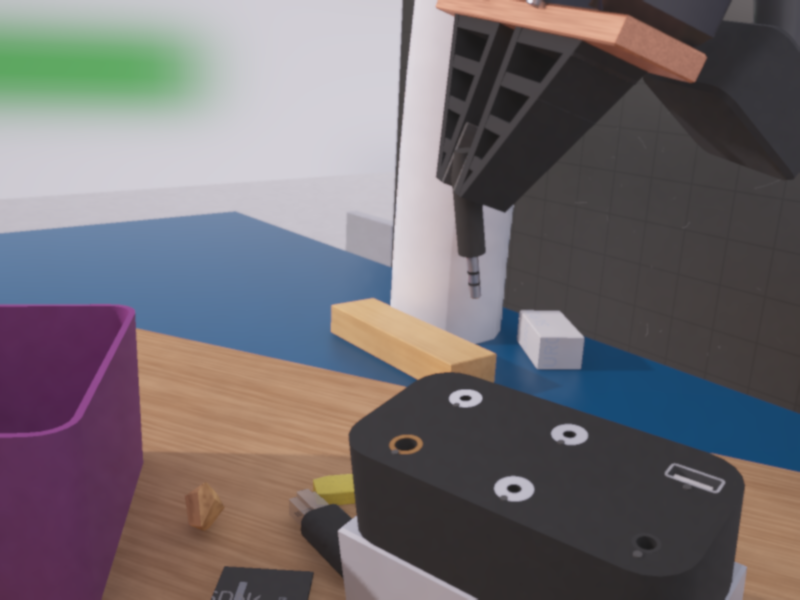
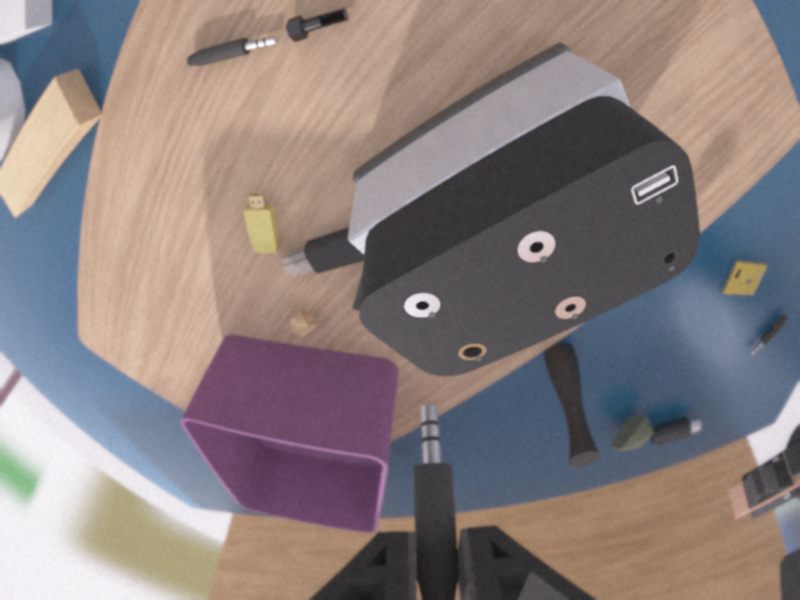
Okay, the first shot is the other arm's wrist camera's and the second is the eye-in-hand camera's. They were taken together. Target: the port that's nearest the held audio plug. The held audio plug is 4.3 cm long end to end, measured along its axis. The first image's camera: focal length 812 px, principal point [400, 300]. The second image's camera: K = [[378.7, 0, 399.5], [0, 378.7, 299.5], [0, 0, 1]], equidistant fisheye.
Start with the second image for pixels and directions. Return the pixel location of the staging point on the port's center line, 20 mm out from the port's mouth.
[426, 366]
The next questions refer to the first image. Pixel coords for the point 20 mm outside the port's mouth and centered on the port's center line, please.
[463, 339]
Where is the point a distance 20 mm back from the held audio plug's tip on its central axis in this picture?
[470, 232]
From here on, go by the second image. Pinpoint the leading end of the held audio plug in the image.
[428, 405]
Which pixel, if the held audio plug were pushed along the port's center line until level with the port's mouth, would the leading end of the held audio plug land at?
[421, 295]
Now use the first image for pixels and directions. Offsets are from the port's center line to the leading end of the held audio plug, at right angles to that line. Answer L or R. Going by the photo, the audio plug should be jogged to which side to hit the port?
L
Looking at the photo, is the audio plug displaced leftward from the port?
No
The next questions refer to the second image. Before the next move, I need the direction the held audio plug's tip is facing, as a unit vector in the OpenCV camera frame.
[-0.02, -0.77, 0.64]
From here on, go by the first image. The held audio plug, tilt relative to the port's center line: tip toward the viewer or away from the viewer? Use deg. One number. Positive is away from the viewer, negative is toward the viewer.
1
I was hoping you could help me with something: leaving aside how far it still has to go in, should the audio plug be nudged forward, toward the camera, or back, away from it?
forward
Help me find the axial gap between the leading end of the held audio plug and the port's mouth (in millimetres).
33
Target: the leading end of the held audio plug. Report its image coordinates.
[475, 297]
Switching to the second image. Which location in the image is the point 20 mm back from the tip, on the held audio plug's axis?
[433, 496]
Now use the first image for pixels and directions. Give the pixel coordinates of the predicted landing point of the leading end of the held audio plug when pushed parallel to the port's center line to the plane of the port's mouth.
[477, 395]
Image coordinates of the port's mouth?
[465, 398]
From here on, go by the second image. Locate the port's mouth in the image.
[422, 305]
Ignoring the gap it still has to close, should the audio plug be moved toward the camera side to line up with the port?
No
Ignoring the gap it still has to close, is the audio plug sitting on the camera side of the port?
Yes
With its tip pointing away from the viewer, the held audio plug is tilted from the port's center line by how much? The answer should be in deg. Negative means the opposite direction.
-3
